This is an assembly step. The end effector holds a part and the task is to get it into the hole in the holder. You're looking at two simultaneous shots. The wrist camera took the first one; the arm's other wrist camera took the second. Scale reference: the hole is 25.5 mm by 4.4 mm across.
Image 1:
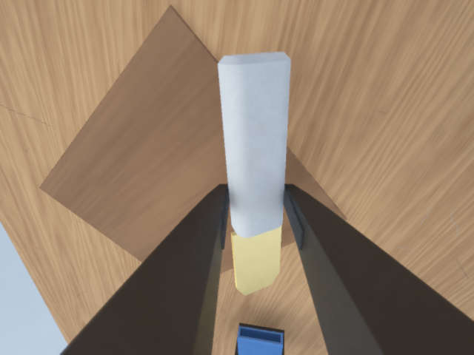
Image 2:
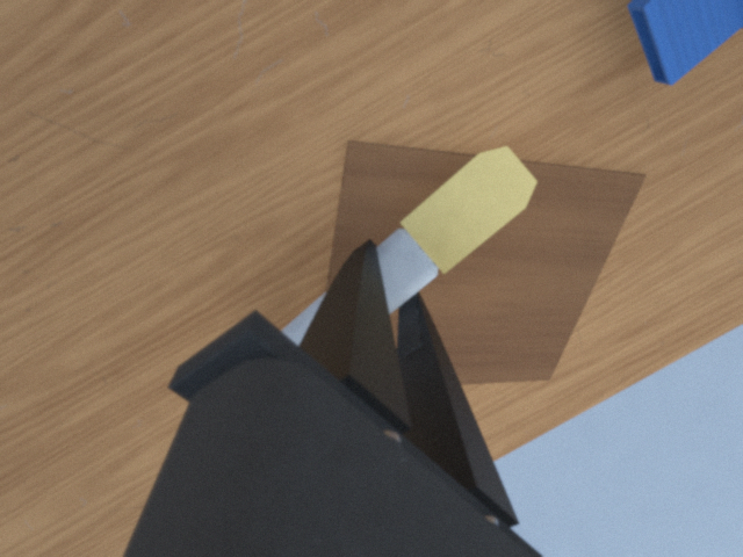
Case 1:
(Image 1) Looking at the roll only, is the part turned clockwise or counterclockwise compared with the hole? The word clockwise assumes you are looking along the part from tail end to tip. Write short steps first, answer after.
Across its tip, its midline runs from x=244, y=294 to x=270, y=283
Matched to the hole, that would run from x=243, y=287 to x=272, y=290
So it's rolled about 32° counterclockwise
So: Counterclockwise
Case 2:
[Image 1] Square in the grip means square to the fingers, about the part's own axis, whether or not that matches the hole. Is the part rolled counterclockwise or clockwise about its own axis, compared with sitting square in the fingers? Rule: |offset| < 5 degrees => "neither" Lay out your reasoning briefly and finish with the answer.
Across its tip, its midline runs from x=244, y=294 to x=270, y=283
Square in the fingers, that would run from x=243, y=289 to x=272, y=288
So it's rolled about 24° counterclockwise
So: Counterclockwise
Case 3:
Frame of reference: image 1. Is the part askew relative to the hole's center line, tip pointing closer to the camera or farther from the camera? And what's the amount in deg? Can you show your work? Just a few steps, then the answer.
If it were straight, the part would be seen about 32° from end-on
It's seen about 35° from end-on
Its tail end leans 35 - 32 = 3° farther from the camera, so its tip points closer to the camera
So: Closer, 3 degrees
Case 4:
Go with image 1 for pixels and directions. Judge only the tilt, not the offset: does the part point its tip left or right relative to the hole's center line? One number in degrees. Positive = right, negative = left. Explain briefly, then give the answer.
Tip at x=258, y=289
50 mm back along its center line: x=256, y=212
If it were straight, that would be at x=260, y=217
The difference has a component of 3.6 px left
At about 2.45 px/mm, that's 3.6 / 2.45 = 1.5 mm
Its tail end leans asin(1.5 / 50) = 2° that way, so its tip points right
So: 2
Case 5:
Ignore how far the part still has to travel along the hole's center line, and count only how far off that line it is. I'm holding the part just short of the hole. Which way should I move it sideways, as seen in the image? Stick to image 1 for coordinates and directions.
Right.
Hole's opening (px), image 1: x=260, y=335
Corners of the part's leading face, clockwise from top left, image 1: x=244, y=293, x=270, y=282, x=271, y=284, x=245, y=295
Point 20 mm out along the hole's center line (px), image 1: x=261, y=318
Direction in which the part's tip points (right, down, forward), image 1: [0.05, 0.87, 0.49]
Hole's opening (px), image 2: x=649, y=47
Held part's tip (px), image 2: x=522, y=163
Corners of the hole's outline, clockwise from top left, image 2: x=631, y=10, x=642, y=10, x=666, y=81, x=656, y=79
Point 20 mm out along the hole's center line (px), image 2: x=595, y=93
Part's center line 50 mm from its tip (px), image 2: x=405, y=261
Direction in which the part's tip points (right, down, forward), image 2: [0.74, -0.63, -0.24]
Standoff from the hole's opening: 49.8 mm
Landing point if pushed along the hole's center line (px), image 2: x=651, y=53
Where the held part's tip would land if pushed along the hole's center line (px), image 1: x=256, y=334
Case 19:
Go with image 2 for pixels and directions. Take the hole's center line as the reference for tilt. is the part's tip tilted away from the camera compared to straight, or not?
no
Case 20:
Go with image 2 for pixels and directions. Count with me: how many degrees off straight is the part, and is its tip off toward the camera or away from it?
4 degrees, toward the camera.
